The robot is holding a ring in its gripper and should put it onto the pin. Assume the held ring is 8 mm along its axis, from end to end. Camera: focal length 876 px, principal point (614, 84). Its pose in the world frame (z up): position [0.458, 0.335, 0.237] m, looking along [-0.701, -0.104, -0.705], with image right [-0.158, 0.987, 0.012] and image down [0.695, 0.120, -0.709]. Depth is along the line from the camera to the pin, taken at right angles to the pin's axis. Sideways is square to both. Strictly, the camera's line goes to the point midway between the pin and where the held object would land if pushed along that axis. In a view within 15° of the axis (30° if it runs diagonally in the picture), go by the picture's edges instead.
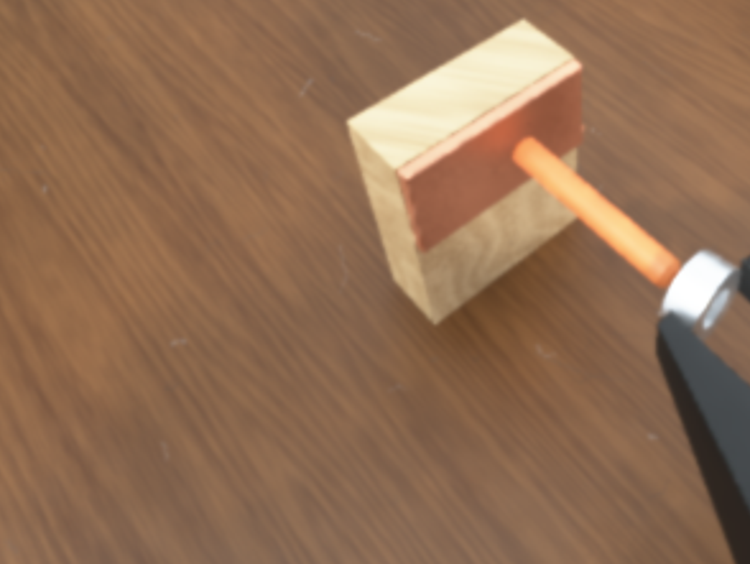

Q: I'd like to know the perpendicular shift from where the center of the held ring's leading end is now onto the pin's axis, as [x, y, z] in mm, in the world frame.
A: [-6.4, 4.8, -15.6]
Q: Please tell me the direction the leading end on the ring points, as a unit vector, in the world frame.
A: [-0.49, -0.87, -0.01]
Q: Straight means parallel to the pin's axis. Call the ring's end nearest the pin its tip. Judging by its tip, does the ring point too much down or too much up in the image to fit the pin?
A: down
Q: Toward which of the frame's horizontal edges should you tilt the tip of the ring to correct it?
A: Toward the top edge
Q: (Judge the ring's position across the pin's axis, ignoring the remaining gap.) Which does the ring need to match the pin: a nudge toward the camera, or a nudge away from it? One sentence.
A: It needs a nudge away from the camera.
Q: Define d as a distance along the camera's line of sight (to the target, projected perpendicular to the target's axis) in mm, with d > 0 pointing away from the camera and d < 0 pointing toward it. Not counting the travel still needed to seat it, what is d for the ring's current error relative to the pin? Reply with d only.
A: -17
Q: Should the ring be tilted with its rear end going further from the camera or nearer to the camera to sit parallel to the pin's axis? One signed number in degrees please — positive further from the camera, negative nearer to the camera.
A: -3
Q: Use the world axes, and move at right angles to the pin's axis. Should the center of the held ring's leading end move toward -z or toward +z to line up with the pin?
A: -z
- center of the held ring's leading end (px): (685, 288)
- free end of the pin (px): (673, 277)
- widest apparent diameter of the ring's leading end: 91 px
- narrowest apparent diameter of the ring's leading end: 25 px
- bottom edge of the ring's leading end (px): (660, 326)
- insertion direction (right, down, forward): [-0.69, -0.51, 0.50]
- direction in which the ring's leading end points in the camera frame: [-0.78, -0.44, 0.45]
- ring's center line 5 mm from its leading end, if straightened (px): (702, 303)
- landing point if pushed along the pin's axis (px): (652, 260)
